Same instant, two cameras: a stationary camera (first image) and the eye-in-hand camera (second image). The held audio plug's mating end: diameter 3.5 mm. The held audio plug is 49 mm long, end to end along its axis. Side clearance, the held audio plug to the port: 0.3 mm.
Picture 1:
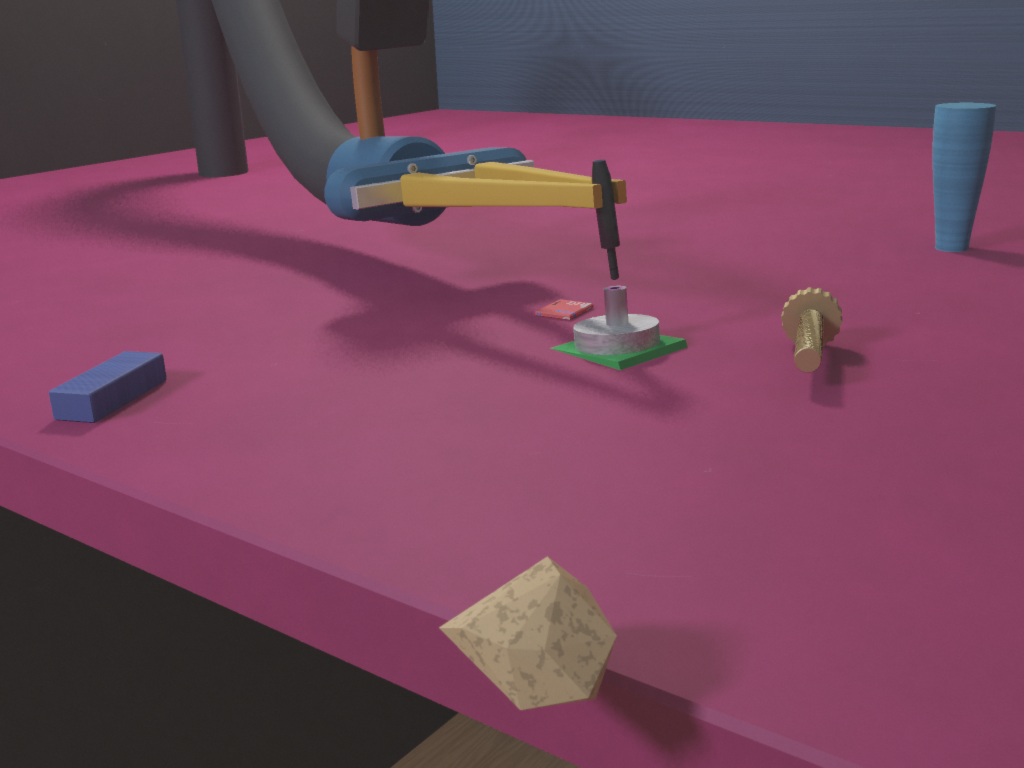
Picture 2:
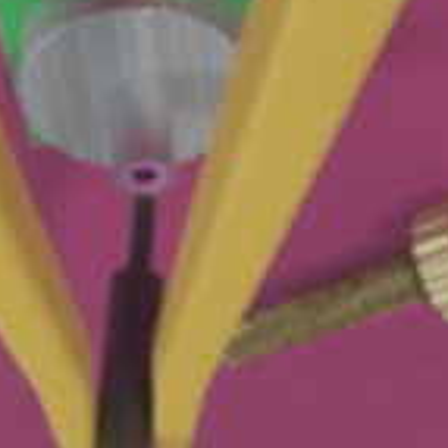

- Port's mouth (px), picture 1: (615, 288)
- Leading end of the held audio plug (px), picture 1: (615, 279)
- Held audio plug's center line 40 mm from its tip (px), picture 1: (601, 183)
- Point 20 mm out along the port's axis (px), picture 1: (611, 240)
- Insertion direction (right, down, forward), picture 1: [0.09, 0.96, 0.27]
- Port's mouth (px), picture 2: (144, 175)
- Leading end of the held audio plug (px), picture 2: (145, 199)
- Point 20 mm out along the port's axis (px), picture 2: (147, 292)
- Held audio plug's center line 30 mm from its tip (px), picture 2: (128, 381)
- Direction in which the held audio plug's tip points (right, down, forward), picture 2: [0.08, -0.93, 0.37]
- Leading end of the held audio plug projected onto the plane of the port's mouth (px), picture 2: (144, 177)
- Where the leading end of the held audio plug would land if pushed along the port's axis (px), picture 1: (615, 288)
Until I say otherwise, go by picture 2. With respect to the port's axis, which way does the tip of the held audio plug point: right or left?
Right
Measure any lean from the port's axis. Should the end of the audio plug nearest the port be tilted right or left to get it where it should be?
left
